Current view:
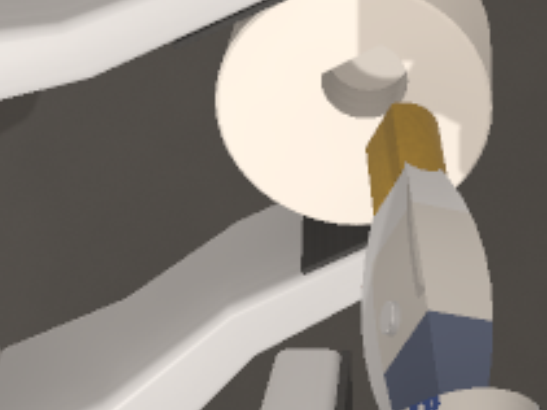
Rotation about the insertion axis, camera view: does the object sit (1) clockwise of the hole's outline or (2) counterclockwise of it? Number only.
2

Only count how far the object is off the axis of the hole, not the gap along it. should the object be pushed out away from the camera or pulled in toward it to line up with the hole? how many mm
pulled in toward the camera, 1.1 mm

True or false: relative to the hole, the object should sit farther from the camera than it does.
False

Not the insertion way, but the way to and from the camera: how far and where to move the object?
1.1 mm closer to the camera

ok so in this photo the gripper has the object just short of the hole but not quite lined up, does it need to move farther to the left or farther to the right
farther to the left

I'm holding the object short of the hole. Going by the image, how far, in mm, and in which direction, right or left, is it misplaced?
4.5 mm, right

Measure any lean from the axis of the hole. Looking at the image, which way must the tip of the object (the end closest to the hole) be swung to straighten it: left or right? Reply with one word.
right

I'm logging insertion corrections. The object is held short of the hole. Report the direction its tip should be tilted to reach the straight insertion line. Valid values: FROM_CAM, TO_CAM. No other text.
FROM_CAM
